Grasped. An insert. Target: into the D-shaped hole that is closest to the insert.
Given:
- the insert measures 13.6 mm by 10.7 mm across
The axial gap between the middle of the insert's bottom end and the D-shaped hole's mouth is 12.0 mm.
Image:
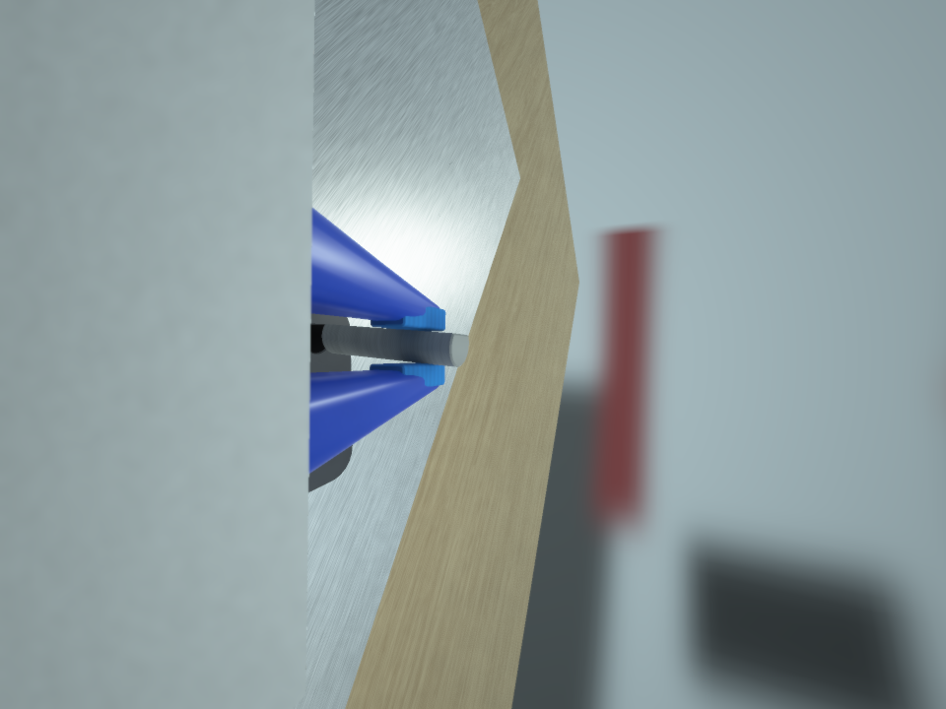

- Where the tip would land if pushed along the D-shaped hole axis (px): (310, 334)
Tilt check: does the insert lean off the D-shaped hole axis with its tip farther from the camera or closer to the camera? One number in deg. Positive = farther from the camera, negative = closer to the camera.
0
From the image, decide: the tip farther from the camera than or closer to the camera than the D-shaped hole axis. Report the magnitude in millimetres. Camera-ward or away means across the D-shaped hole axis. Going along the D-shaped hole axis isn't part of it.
Closer, 3.1 mm
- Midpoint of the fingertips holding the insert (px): (430, 347)
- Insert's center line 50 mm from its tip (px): (453, 345)
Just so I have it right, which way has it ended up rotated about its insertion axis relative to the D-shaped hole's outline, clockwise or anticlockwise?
Clockwise
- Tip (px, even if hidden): (334, 335)
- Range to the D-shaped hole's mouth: 16.4 cm
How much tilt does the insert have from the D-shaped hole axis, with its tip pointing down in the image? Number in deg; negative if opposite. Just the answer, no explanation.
-3
